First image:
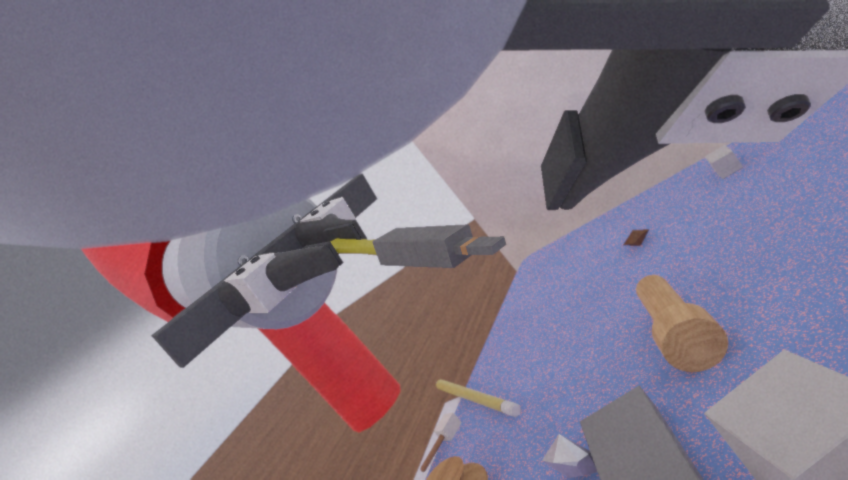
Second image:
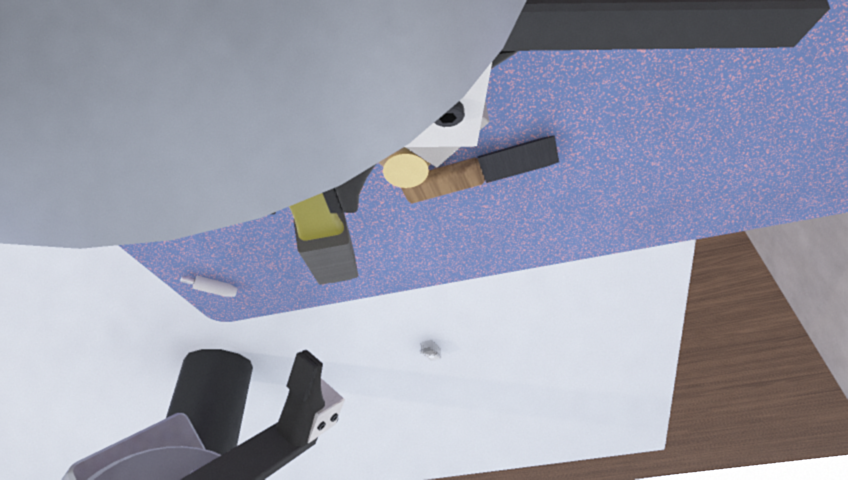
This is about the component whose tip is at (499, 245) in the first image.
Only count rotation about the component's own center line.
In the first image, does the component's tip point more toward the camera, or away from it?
Toward
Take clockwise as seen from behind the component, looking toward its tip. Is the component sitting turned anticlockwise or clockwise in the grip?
Anticlockwise
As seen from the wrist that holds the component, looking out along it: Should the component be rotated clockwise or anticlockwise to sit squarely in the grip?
Clockwise
